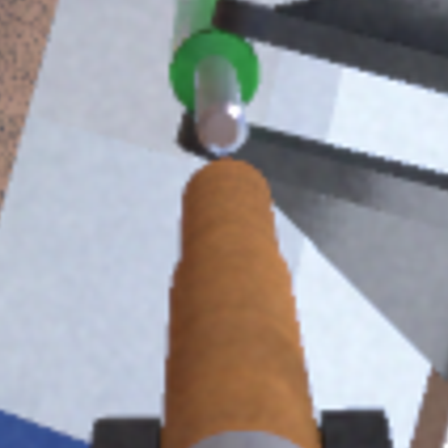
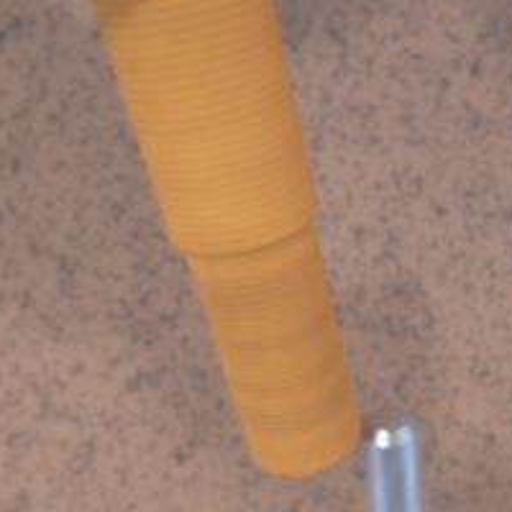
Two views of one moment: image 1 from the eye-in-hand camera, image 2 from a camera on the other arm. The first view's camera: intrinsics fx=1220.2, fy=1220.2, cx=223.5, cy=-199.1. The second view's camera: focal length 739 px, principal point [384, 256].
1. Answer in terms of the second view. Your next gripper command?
Tilt the grasped cover's rear end 5 deg right, pivoting on its leading end. Shift the grasped cover 7.3 mm right and 1.5 mm away from the camera. Then slide it straight on.

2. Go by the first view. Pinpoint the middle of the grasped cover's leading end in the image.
[226, 202]

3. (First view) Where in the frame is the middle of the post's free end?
[222, 129]

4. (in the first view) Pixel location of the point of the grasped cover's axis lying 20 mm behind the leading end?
[231, 284]

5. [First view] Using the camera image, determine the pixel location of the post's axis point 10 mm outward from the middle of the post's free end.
[225, 151]

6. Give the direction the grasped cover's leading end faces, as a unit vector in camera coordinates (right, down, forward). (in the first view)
[-0.02, -0.03, 1.00]

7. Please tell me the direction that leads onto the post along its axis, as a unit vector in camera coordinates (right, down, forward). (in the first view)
[-0.03, 0.06, 1.00]

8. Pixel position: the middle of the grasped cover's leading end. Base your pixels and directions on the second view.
[306, 436]

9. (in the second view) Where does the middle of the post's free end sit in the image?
[388, 417]

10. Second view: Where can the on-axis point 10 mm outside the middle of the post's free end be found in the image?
[380, 323]

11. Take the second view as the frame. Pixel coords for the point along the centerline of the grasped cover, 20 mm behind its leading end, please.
[248, 230]

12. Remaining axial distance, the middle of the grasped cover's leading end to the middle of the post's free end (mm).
0.5 mm

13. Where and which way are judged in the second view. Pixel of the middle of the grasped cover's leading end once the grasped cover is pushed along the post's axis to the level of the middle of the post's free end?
[307, 441]

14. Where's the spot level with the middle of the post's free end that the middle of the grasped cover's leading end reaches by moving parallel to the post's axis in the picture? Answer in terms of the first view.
[226, 201]

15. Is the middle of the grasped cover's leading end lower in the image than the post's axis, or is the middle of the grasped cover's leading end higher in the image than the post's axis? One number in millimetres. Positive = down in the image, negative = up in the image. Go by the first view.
7.4

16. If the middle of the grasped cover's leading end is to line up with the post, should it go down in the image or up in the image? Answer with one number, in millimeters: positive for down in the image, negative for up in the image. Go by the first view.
-7.4
